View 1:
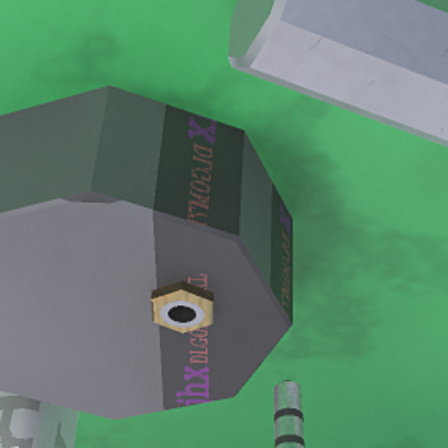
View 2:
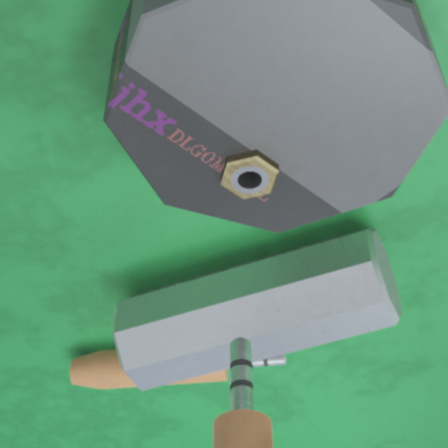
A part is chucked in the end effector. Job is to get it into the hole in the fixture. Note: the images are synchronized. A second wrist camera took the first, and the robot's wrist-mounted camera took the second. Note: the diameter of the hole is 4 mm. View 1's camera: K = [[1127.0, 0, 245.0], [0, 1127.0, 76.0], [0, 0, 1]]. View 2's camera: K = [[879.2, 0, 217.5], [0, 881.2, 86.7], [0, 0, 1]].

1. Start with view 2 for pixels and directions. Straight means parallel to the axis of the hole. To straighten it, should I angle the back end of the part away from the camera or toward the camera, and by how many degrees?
Toward the camera, 2 degrees
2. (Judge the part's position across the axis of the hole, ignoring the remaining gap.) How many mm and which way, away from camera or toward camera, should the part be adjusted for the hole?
18 mm toward the camera.
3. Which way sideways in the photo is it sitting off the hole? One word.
left
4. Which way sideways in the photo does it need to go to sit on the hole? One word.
right
